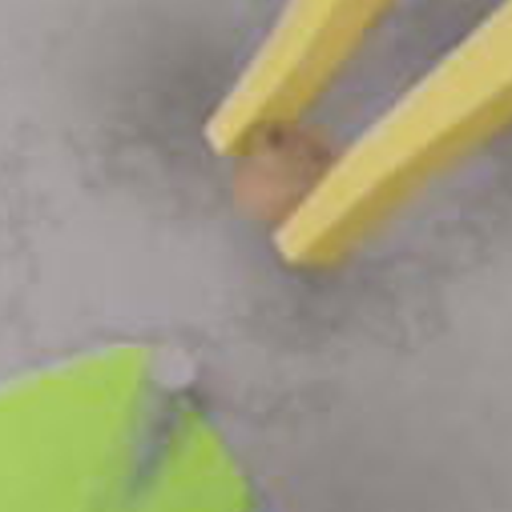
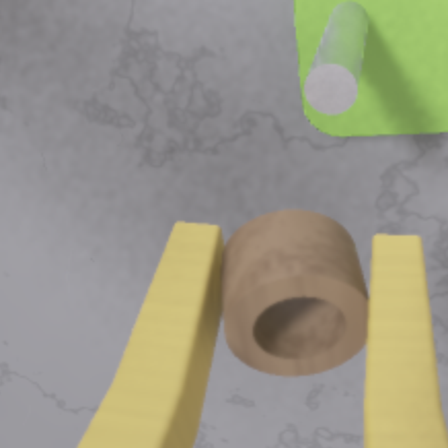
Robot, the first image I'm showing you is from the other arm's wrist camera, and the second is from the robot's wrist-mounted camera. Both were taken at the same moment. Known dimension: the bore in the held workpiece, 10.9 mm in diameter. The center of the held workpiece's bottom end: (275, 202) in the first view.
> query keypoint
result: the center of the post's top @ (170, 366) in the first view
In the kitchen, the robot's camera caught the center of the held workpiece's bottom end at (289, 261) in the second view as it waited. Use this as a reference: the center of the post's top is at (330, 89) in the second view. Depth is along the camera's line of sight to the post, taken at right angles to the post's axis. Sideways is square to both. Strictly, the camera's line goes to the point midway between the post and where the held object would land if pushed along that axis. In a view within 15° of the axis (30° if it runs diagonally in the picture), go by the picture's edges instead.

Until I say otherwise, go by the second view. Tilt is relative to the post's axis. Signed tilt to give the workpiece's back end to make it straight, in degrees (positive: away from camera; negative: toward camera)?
-8°
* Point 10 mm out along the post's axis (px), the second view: (326, 107)
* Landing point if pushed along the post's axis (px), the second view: (324, 121)
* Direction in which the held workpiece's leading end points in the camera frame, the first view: [-0.20, 0.84, 0.51]
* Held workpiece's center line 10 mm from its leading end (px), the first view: (294, 155)
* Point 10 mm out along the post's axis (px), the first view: (182, 337)

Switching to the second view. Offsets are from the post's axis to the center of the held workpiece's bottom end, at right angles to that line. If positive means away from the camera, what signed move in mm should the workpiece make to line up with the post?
-6 mm

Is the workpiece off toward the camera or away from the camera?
away from the camera
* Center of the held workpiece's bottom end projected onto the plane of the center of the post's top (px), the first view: (201, 363)

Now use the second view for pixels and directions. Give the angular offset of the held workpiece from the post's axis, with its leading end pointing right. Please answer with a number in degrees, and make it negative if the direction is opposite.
-15

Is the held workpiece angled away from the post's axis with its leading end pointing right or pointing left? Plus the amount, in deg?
Left, 15°
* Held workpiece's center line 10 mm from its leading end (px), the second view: (297, 316)

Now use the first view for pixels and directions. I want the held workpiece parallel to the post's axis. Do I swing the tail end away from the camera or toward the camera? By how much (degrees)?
Toward, 17°

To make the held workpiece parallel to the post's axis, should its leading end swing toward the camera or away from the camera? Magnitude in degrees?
Away, 17°
